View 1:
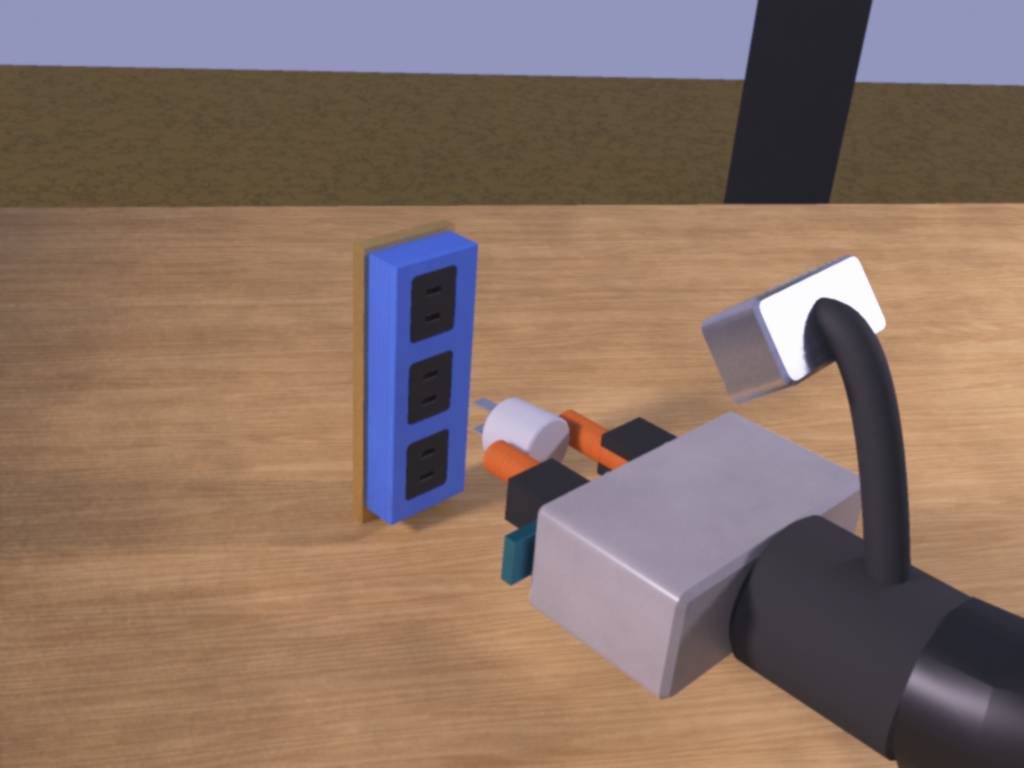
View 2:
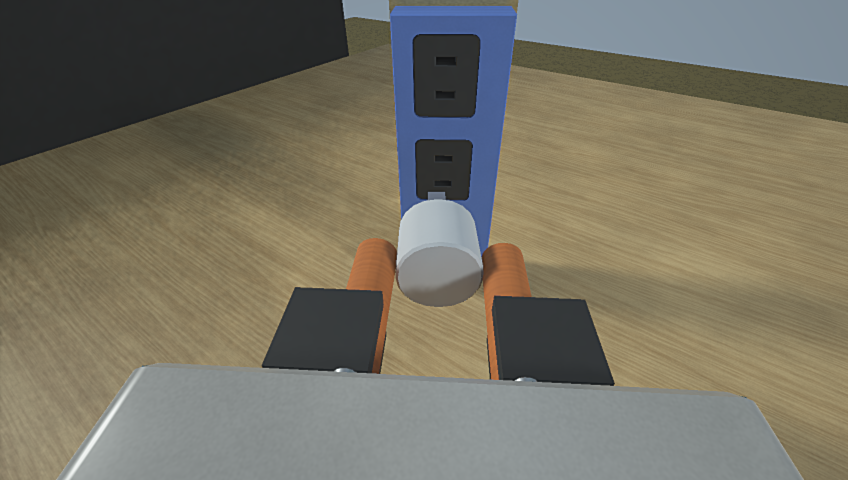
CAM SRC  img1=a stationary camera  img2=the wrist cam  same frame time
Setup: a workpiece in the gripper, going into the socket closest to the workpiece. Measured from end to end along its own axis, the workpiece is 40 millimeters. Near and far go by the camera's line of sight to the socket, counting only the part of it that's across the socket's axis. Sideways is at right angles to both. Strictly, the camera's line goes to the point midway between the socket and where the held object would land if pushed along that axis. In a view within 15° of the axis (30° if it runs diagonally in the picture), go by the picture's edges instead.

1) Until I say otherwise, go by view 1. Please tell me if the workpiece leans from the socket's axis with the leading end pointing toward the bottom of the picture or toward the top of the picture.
down
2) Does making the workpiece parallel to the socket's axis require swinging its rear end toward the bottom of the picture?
yes
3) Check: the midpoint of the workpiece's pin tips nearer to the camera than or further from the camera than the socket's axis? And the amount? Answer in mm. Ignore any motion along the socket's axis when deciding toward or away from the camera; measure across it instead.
nearer, 3.5 mm
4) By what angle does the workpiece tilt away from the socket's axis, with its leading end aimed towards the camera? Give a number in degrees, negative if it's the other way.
1
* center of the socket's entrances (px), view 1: (430, 387)
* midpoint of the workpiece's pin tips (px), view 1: (477, 414)
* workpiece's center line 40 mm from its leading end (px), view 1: (548, 448)
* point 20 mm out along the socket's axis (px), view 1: (460, 405)
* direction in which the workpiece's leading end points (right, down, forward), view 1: [-0.74, -0.33, 0.59]
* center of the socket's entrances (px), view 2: (443, 171)
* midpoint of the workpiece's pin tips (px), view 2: (436, 207)
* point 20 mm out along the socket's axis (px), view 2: (442, 195)
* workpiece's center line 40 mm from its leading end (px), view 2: (439, 277)
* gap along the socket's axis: 33.1 mm
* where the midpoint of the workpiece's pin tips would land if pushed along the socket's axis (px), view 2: (438, 166)
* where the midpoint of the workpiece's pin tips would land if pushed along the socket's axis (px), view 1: (426, 383)
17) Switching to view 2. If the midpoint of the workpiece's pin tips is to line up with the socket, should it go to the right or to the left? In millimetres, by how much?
right, 2.3 mm
